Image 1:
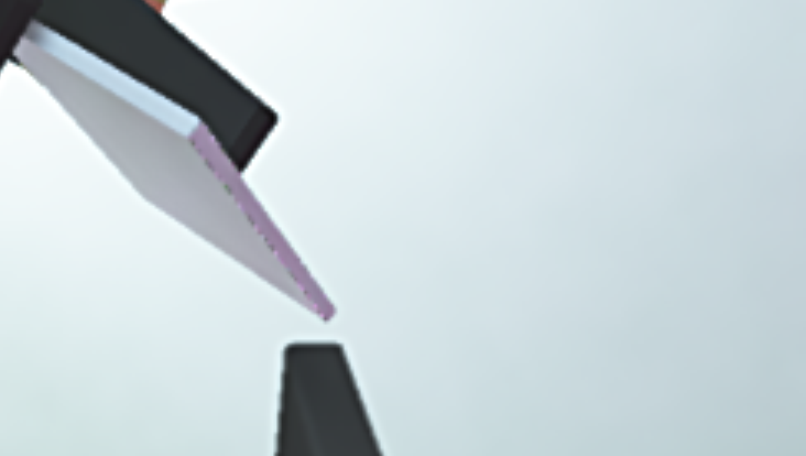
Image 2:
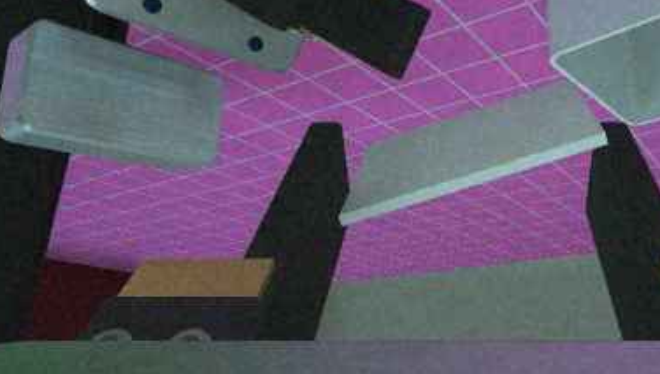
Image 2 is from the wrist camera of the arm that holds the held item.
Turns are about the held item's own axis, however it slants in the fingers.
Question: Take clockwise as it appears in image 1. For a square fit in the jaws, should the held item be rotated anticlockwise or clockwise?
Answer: Anticlockwise
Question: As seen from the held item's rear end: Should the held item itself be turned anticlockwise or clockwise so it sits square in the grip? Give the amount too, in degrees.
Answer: 18.6° clockwise
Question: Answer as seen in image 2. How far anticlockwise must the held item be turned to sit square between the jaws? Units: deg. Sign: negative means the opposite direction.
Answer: -18.6
